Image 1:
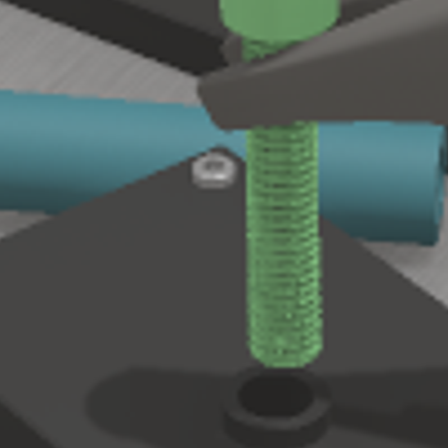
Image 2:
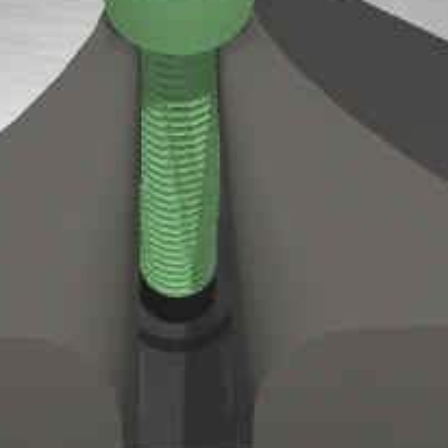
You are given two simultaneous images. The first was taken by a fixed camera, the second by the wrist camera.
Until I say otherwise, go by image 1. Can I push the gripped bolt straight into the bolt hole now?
No. Shift the gripped bolt 1.0 mm to the left. Then push it straight in.
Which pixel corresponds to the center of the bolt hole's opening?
(275, 396)
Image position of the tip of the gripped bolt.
(284, 348)
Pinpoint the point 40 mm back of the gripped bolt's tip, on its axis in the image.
(280, 38)
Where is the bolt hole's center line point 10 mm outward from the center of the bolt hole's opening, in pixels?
(275, 323)
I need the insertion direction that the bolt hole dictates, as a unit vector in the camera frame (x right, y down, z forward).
[0.03, 0.84, 0.55]
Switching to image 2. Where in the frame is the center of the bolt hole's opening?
(177, 287)
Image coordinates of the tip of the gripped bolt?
(178, 265)
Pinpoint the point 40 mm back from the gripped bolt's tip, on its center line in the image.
(178, 21)
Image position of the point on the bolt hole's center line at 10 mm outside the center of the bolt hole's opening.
(176, 240)
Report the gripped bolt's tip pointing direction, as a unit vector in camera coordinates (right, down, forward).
[0.01, 0.58, 0.81]
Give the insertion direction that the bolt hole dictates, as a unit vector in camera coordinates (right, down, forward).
[0.02, 0.57, 0.82]
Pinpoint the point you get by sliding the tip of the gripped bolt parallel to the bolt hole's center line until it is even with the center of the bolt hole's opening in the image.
(178, 296)
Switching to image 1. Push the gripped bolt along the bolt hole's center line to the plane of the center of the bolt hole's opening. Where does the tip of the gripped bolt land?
(284, 397)
